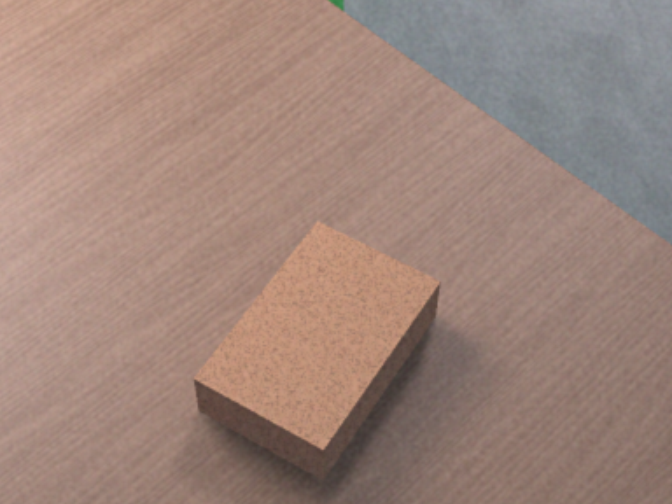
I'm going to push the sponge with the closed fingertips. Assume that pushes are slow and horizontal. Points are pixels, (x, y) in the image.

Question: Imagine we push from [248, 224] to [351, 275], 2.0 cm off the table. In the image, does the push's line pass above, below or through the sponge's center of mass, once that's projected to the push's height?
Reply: Above it

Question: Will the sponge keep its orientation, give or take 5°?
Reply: No.
